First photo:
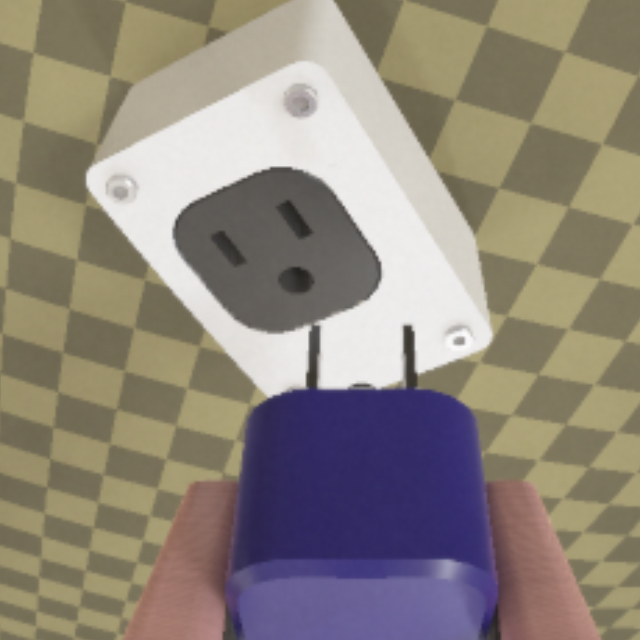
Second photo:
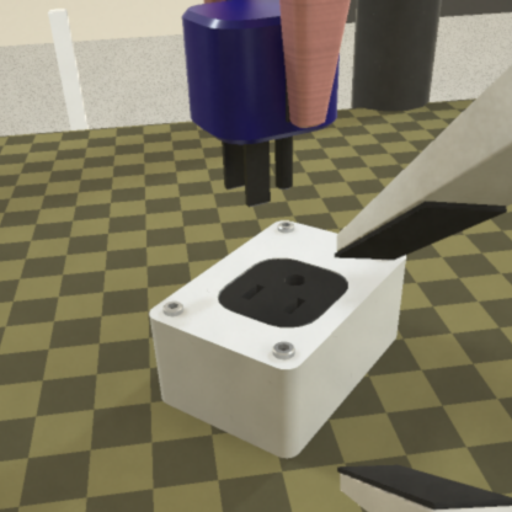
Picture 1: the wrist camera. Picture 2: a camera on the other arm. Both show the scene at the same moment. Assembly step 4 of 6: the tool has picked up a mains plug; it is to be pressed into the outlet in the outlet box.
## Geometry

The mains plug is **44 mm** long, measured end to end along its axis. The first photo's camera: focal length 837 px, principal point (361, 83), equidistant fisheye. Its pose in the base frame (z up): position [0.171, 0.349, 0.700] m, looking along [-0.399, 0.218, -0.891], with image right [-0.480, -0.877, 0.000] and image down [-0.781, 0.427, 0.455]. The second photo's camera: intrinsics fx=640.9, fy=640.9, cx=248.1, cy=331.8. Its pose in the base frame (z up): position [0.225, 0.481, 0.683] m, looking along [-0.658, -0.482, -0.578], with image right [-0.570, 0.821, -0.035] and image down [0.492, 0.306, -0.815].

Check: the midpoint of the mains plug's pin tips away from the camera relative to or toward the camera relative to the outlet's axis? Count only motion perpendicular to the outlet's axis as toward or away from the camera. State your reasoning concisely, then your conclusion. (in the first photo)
The first photo: tip at (361, 364), outlet at (277, 256)
The second photo: tip at (264, 191), outlet at (283, 289)
Let g be the gap along the axis, d the offset away from the first photo's camera, and s the offset to the right in the first photo
s ≈ 13.9 mm
In the first photo it looks 14.0 mm out along the axis: 0.63 g + 0.77 d - 0.06 s = 14.0
In the second photo it looks -4.9 mm across the axis (right is positive): 0.91 d - 0.41 s = -4.9
Solving: g = 22.5 mm, d = 0.9 mm
Answer: Away
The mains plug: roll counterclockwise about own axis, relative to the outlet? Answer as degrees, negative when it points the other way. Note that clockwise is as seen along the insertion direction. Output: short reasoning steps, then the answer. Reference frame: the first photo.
Across its tip, its midline runs from (312, 363) to (411, 363)
Matched to the outlet, that would run from (319, 379) to (405, 347)
So it's rolled about 29° clockwise
Answer: -29
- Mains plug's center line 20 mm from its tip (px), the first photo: (361, 474)
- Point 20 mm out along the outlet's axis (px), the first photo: (266, 342)
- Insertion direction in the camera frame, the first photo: [0.00, -0.45, 0.89]
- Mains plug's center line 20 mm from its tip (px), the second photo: (262, 114)
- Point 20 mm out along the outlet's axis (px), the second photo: (283, 220)
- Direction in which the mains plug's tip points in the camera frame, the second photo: [0.04, 0.82, 0.58]
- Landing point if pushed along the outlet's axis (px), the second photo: (266, 265)
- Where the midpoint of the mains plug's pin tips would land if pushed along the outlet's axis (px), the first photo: (361, 267)
